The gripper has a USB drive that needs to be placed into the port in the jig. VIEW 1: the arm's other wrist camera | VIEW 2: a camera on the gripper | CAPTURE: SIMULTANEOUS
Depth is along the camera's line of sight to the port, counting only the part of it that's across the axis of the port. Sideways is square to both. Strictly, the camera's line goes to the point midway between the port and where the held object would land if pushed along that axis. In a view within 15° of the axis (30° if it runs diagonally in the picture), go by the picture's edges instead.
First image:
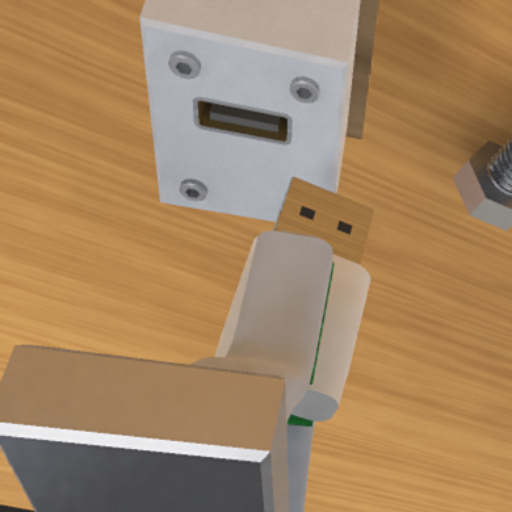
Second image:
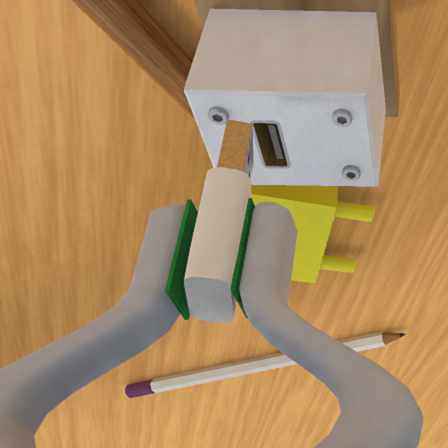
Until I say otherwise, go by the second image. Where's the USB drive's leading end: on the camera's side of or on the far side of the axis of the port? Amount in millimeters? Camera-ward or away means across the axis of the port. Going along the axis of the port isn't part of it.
camera's side, 12.6 mm
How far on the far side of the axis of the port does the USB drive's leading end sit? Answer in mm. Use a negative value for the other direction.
-12.6
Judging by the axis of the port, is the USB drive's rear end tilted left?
no
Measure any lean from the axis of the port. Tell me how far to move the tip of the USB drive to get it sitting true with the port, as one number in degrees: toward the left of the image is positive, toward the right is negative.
-2°
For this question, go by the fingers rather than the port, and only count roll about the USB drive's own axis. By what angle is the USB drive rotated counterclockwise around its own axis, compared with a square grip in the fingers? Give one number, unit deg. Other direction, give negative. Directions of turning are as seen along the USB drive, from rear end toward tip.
-15
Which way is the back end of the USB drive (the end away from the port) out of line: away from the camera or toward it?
Away from the camera
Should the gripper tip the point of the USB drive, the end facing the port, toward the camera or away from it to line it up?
Away from it
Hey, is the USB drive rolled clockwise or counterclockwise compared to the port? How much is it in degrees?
clockwise, 13°
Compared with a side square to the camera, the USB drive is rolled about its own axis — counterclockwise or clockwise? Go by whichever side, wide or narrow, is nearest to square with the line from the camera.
counterclockwise
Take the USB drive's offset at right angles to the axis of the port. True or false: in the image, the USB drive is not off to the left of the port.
False
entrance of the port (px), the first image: x=243, y=121
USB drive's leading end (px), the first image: x=329, y=201
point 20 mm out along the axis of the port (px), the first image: x=220, y=221
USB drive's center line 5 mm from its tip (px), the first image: x=322, y=226
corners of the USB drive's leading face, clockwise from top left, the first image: x=292, y=174, x=374, y=208, x=365, y=226, x=284, y=194
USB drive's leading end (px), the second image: x=240, y=142
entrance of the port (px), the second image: x=271, y=145
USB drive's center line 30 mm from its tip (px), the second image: x=213, y=280
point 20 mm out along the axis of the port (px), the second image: x=255, y=217
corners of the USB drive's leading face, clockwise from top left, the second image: x=226, y=118, x=252, y=122, x=253, y=164, x=229, y=160
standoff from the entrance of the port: 13.5 mm
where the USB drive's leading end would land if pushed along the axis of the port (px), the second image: x=252, y=93
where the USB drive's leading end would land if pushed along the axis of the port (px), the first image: x=339, y=136
